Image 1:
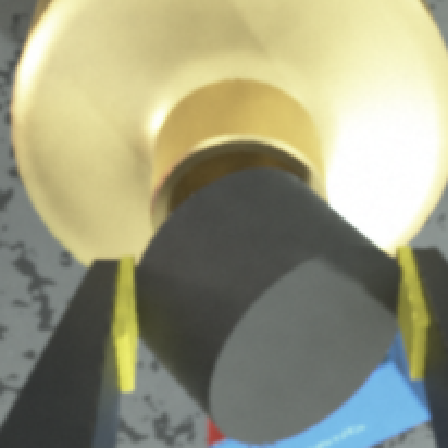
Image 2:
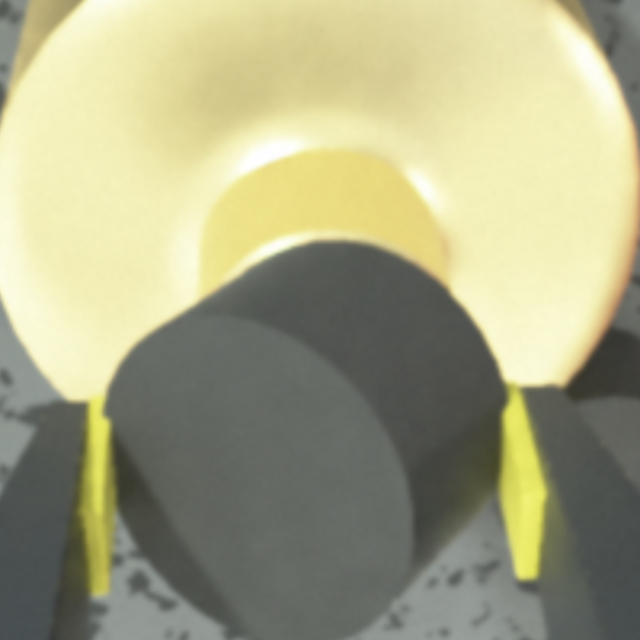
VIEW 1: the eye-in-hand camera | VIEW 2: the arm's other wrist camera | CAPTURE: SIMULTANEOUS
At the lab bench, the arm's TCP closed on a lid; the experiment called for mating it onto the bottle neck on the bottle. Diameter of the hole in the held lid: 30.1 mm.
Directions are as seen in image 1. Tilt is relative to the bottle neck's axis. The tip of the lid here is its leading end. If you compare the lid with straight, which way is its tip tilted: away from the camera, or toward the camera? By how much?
Toward the camera, 8 degrees
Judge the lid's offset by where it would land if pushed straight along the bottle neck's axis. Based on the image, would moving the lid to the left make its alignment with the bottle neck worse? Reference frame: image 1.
Yes
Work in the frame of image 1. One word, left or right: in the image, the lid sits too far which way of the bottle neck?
left
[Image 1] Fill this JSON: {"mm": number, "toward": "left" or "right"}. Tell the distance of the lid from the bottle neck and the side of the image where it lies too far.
{"mm": 3, "toward": "left"}
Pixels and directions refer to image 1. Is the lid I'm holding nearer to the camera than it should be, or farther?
It's farther than it should be.
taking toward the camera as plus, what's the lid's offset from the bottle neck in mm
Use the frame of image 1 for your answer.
-2 mm
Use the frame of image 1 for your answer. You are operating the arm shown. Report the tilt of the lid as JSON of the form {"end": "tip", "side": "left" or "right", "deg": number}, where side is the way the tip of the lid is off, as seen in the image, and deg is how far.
{"end": "tip", "side": "left", "deg": 33}
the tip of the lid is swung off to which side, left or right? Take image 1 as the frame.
left
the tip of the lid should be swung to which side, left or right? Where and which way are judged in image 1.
right
